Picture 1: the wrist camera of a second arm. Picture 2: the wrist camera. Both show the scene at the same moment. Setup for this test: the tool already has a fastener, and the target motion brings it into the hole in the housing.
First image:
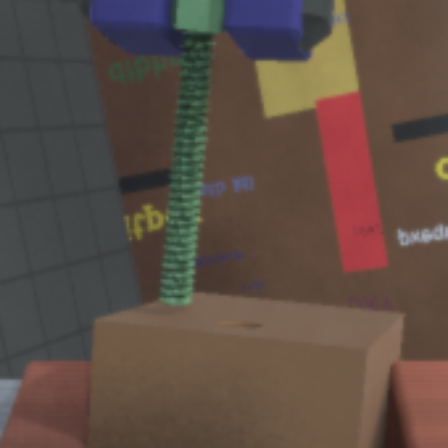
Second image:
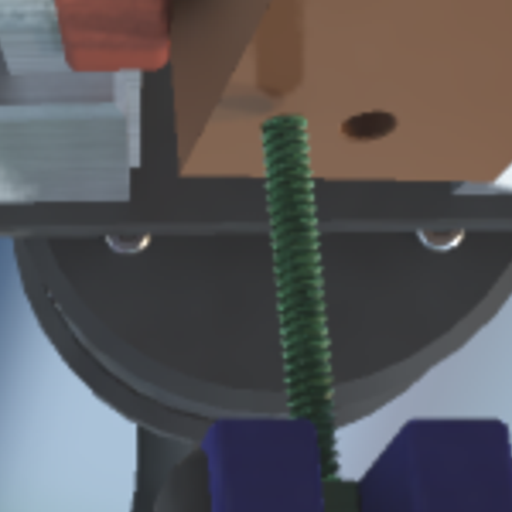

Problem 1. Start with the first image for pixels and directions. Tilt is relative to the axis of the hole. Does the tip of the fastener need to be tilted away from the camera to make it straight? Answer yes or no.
no

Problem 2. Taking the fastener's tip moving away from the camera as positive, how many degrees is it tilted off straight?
10°

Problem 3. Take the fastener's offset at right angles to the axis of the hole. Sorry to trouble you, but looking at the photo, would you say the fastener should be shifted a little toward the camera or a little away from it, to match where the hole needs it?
toward
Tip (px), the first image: x=175, y=301
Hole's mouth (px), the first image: x=239, y=324
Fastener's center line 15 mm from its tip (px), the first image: x=190, y=133
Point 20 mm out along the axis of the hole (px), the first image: x=258, y=89
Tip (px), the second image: x=283, y=121
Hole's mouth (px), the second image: x=367, y=127
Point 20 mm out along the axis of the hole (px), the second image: x=399, y=411
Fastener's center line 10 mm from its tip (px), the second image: x=298, y=273
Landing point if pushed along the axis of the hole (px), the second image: x=281, y=105
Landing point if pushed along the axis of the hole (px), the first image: x=174, y=313

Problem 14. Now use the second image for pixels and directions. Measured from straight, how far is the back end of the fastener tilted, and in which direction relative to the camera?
10°, away from the camera

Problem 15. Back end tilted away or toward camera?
away
